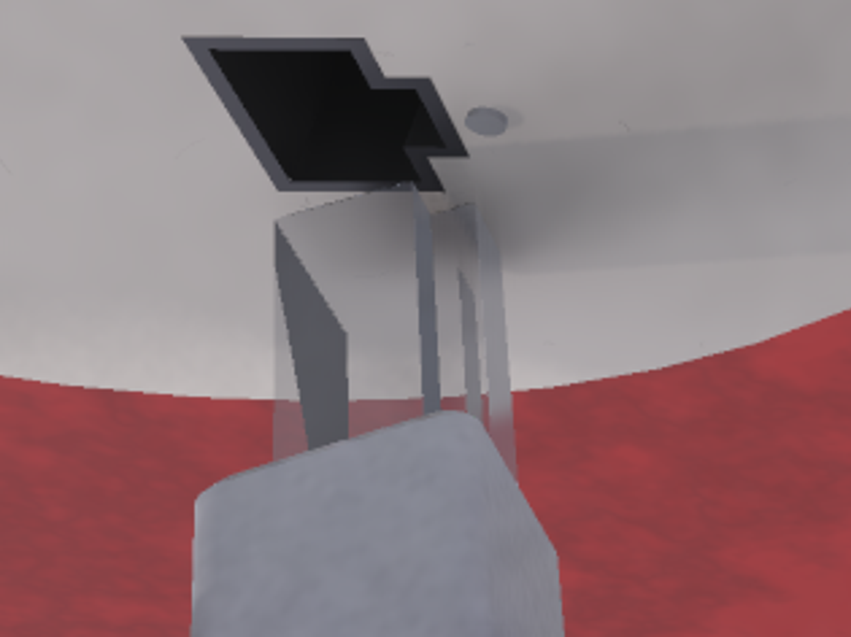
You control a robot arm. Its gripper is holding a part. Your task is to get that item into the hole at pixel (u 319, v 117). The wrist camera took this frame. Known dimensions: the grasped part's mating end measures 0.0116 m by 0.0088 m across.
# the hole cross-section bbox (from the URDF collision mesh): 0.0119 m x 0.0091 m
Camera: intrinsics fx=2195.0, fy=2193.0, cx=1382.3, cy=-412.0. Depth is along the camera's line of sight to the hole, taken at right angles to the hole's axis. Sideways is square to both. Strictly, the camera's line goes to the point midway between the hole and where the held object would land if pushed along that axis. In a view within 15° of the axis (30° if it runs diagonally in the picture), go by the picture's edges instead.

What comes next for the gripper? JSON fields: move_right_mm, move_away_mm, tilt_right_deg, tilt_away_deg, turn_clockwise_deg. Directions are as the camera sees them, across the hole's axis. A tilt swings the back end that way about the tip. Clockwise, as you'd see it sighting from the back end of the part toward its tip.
{"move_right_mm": -5.1, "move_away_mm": -8.6, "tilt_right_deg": -17, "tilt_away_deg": 10, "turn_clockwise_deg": 0}
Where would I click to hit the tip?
(378, 255)
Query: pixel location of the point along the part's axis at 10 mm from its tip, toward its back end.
(384, 427)
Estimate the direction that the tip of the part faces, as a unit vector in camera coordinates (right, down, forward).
[-0.34, -0.64, 0.69]
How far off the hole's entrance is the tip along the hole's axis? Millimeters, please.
2 mm
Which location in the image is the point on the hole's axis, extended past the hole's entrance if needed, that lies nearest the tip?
(305, 151)
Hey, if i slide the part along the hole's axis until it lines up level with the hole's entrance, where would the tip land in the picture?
(390, 222)
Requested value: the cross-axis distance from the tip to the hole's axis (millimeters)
10
